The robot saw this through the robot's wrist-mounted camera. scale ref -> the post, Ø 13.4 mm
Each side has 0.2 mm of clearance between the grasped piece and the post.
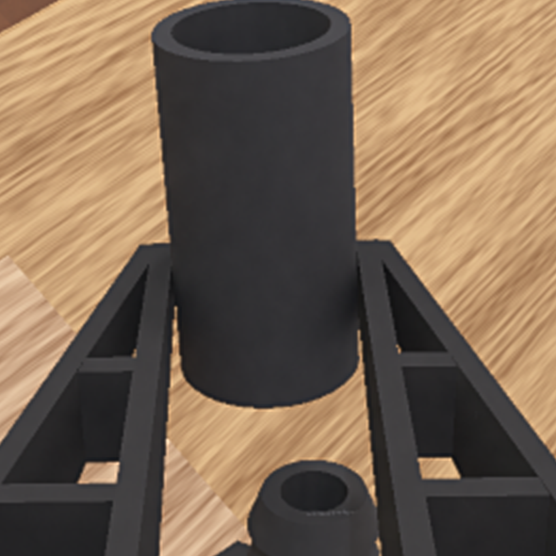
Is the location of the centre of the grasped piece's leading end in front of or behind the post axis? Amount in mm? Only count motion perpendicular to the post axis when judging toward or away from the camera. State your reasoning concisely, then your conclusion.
Leading end at (269, 362), post at (314, 491)
Gap along the axis ≈ 12.7 mm
Pushed straight on, it lands at (271, 470)
Its miss has a component of 21.2 px away from the viewer
Scale that way ≈ 6.09 px/mm
Offset = 21.2 / 6.09 = 3.5 mm
=> 3.5 mm behind
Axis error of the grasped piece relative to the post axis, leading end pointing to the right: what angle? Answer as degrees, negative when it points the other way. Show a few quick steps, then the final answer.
Leading end at (269, 362)
30 mm back along its center line: (253, 65)
If it were straight, that would be at (265, 69)
The difference has a component of 12.7 px to the left
At about 11.56 px/mm, that's 12.7 / 11.56 = 1.1 mm
Its tail end leans asin(1.1 / 30) = 2° that way, so its leading end points to the right
=> 2
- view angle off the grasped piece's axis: 60°
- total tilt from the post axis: 3°
